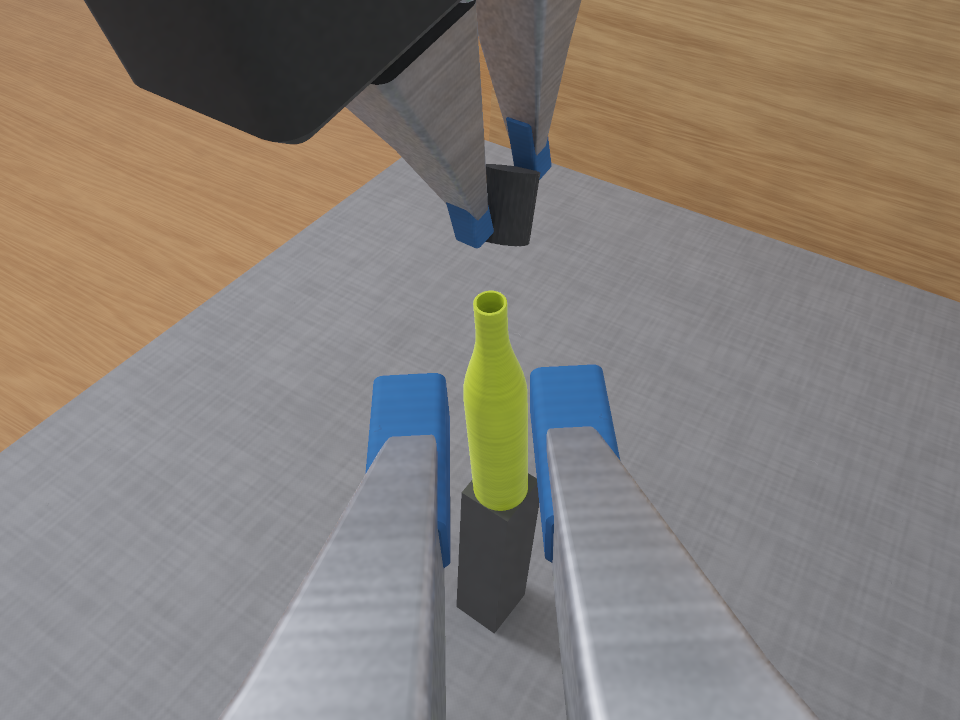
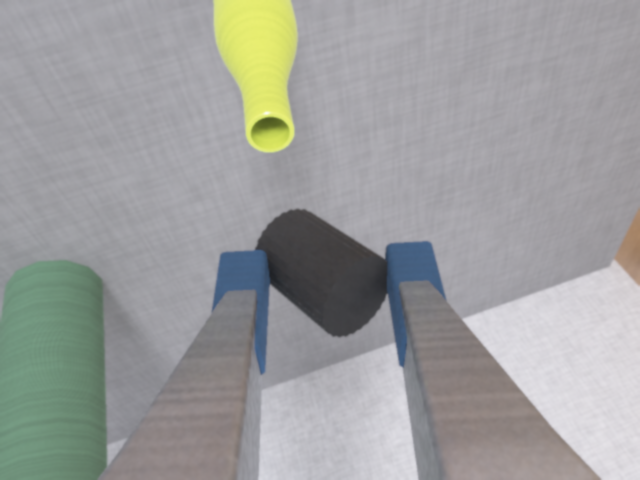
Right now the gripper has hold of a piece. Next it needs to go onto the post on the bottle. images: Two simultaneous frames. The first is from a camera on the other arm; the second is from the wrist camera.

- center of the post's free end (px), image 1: [490, 302]
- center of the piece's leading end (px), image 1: [502, 239]
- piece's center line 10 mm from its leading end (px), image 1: [507, 202]
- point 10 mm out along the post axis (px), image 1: [488, 279]
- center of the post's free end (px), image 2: [270, 133]
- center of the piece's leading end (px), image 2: [288, 245]
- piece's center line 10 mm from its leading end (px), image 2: [323, 271]
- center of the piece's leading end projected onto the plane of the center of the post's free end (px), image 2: [274, 151]
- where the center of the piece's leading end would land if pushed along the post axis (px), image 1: [504, 308]

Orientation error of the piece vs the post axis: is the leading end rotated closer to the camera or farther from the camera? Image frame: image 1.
closer

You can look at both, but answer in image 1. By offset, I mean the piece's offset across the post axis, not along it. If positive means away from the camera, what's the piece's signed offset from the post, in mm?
-2.7 mm

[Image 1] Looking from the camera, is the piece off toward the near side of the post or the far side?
Near side
